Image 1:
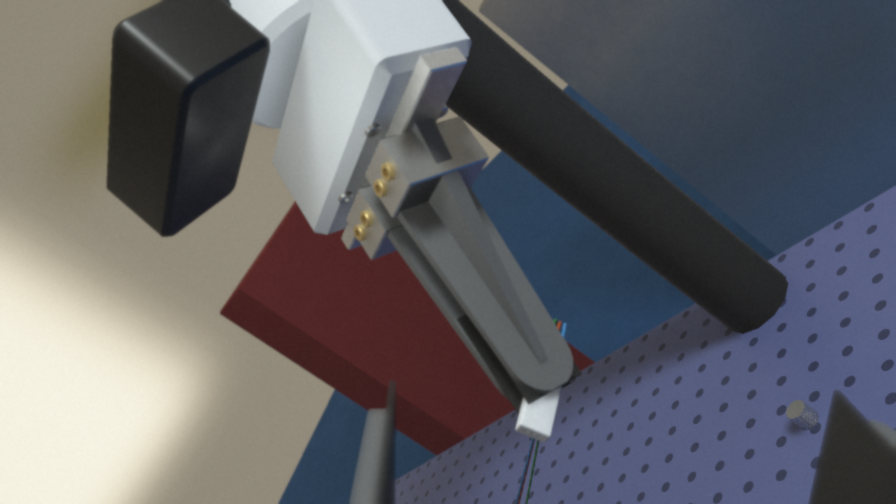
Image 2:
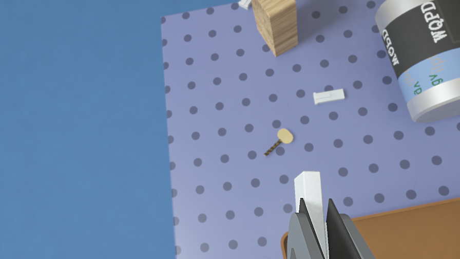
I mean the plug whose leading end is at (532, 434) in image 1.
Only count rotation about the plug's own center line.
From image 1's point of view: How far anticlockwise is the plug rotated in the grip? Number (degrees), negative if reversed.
+4.2
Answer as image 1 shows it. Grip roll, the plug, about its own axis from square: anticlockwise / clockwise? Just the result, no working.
Anticlockwise
